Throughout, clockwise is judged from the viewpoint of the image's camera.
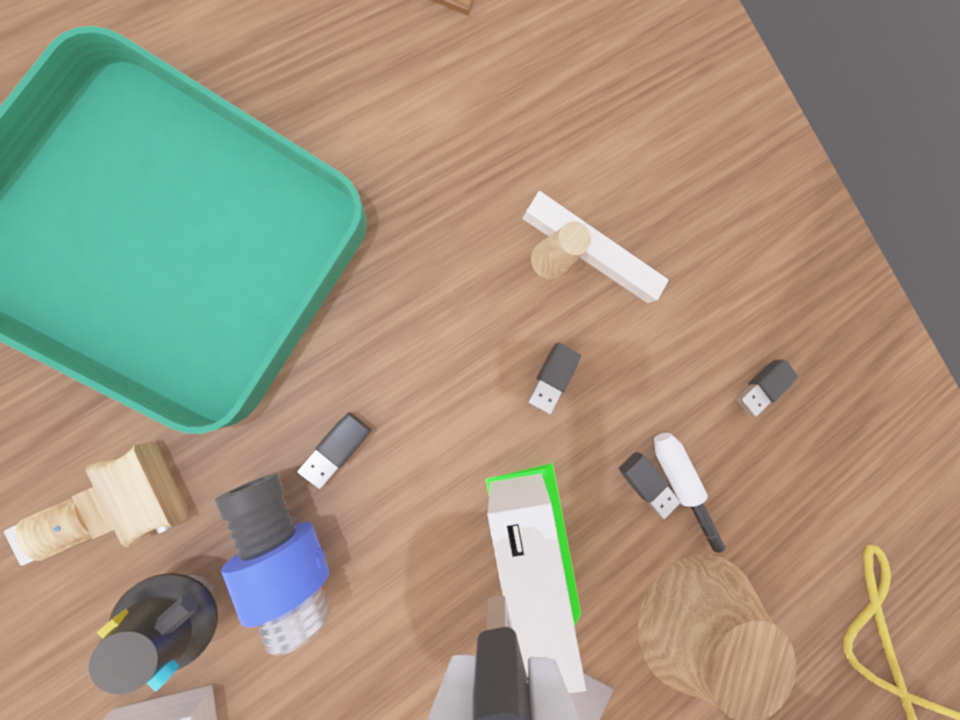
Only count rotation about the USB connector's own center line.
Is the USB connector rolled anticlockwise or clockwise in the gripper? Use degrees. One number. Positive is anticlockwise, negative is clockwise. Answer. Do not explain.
+13
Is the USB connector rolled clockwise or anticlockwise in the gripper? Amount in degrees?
13° anticlockwise
